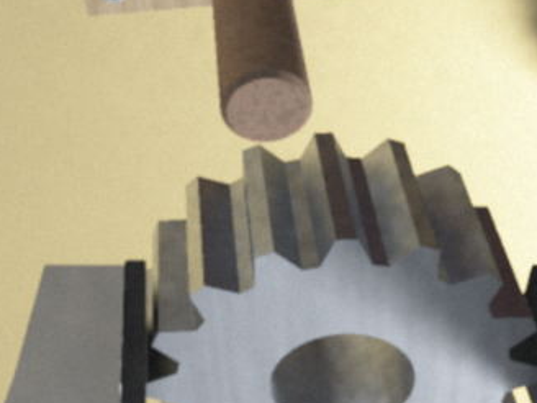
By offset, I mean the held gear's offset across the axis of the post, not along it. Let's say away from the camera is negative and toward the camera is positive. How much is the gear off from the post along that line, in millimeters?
+3.2 mm
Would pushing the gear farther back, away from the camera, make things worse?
No
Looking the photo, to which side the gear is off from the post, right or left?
Right
